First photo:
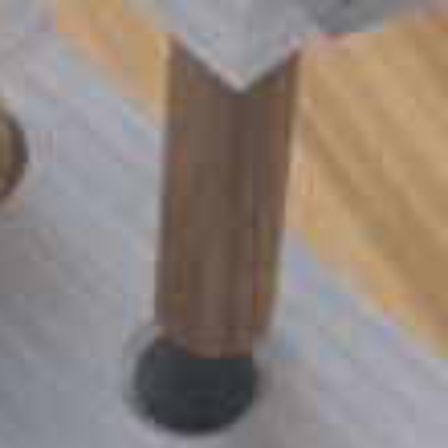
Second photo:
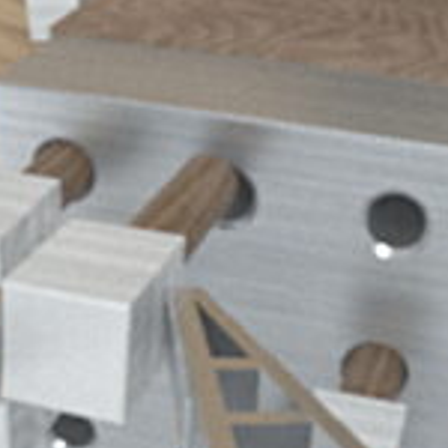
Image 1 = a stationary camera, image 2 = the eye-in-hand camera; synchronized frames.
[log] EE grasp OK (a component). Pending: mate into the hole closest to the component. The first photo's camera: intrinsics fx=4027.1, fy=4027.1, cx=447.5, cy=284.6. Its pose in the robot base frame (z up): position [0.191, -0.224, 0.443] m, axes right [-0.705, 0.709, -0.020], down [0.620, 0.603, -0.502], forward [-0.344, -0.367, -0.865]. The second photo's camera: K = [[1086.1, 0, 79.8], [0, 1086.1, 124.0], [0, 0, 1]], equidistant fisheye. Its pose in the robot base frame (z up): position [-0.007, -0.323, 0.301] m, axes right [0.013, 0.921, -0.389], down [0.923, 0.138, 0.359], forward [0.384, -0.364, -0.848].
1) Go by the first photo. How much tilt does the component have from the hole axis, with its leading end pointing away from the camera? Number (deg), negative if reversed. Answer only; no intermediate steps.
-3

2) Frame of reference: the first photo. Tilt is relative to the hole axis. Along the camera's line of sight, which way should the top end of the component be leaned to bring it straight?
Toward the camera

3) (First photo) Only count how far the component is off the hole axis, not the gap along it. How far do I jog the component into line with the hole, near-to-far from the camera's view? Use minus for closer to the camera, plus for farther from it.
-4.3 mm

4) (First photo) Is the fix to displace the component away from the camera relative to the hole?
No

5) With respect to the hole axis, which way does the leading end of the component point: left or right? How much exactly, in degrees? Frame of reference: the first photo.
7° left

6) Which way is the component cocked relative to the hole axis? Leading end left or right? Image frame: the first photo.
Left

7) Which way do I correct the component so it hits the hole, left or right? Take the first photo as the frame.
left

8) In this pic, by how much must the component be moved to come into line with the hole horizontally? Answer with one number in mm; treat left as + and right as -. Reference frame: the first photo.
+2.7 mm

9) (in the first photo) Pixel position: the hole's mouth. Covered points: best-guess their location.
(194, 371)

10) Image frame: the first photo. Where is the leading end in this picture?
(214, 304)

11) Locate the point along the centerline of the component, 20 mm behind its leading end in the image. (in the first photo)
(224, 178)

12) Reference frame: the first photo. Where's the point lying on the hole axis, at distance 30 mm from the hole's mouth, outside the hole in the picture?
(168, 201)

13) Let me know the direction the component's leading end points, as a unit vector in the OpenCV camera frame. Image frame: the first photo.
[-0.09, 0.55, 0.83]

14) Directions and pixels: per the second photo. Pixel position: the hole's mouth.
(223, 197)

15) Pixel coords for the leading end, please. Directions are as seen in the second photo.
(208, 182)

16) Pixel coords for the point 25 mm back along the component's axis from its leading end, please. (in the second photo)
(171, 227)

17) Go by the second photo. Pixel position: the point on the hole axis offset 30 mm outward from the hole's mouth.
(173, 271)

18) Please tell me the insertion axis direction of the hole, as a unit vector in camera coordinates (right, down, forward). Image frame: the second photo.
[0.39, -0.36, 0.85]

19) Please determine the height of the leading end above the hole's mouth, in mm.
4.2

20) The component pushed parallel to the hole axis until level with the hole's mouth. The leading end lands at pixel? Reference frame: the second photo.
(214, 173)

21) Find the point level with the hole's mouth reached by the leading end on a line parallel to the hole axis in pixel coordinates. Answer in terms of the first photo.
(217, 327)
